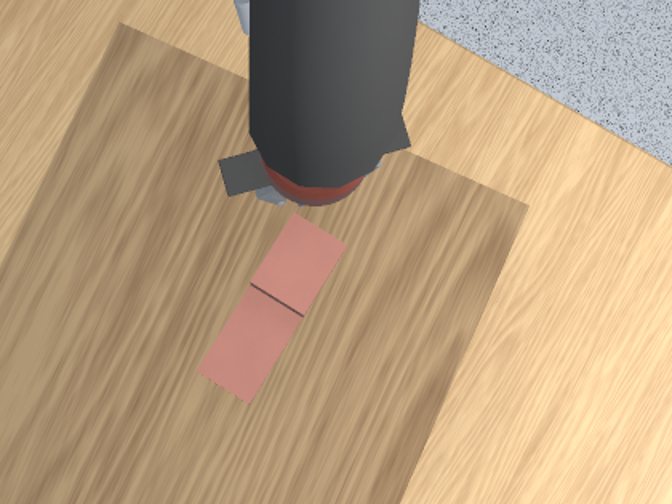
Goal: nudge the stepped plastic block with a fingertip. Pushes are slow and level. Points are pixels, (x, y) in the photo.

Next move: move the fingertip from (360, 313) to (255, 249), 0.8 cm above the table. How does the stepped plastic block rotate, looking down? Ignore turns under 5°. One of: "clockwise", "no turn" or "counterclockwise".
counterclockwise

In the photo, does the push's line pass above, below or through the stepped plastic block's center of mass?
Above it

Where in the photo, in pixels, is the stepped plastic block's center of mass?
(279, 296)

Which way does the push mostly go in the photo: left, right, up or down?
left
